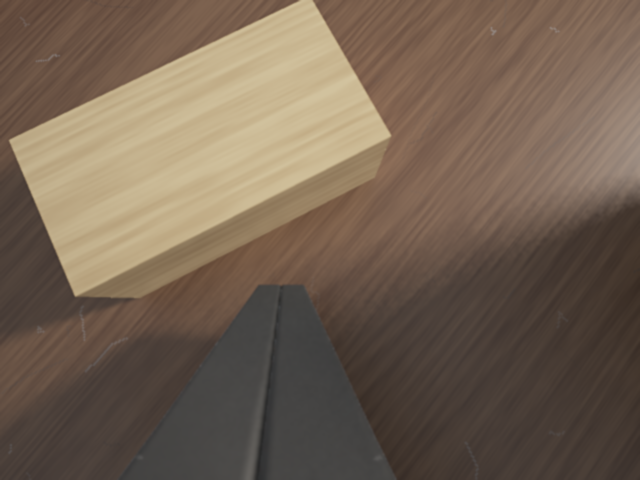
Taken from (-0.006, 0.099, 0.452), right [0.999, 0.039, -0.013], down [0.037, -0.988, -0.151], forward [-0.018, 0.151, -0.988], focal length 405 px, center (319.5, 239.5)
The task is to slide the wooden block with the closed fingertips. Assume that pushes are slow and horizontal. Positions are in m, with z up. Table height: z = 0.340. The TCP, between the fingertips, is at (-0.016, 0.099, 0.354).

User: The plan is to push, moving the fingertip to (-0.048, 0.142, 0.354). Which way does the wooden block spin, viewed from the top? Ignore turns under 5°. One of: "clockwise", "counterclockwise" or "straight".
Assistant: clockwise

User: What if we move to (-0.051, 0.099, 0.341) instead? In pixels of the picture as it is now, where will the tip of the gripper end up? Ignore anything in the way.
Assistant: (159, 295)

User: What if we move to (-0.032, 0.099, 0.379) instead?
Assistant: (175, 296)

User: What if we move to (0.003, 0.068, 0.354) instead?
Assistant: (357, 440)
